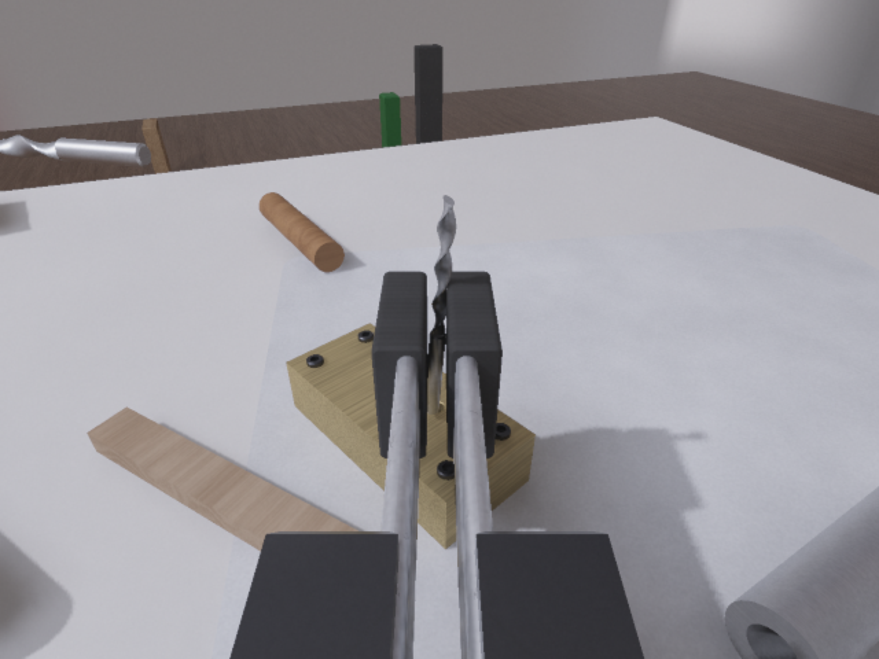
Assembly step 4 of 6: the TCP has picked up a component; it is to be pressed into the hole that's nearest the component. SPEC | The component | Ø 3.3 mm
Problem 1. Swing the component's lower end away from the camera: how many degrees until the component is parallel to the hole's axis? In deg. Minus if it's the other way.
-8
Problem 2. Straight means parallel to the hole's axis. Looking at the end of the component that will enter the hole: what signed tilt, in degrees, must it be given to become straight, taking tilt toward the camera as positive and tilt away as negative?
8°
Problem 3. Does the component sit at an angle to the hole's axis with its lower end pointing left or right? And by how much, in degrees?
left, 3°
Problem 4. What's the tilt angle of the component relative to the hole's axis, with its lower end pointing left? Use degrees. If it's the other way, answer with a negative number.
3
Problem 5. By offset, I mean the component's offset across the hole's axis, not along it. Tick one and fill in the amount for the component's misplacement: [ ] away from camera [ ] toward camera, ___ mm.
Toward camera, 3.3 mm
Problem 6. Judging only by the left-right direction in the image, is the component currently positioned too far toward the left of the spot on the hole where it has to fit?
Yes
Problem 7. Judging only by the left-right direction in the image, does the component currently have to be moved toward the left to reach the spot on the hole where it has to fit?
No
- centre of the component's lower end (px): x=431, y=409
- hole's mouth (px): x=436, y=406
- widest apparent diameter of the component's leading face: 15 px
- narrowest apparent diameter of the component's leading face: 11 px
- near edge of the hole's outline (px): x=436, y=412
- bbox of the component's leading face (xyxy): [424, 404, 438, 415]
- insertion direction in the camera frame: [0.00, 0.81, 0.58]
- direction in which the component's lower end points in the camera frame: [-0.06, 0.72, 0.70]
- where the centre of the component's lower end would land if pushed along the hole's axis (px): x=431, y=416
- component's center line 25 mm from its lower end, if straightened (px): x=431, y=318
